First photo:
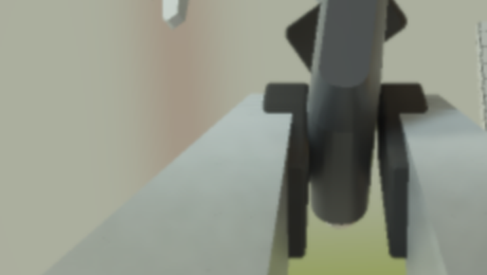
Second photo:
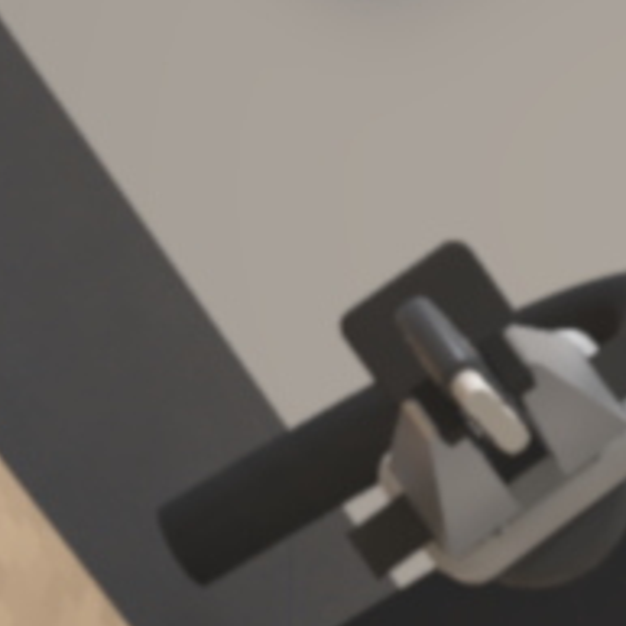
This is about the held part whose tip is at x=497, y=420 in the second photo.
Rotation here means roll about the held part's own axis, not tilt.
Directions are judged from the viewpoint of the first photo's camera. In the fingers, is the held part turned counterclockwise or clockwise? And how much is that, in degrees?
6 degrees clockwise
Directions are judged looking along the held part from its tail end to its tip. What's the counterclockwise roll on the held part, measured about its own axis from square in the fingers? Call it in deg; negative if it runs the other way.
-6
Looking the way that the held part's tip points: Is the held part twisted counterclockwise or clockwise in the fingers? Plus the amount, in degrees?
6 degrees clockwise
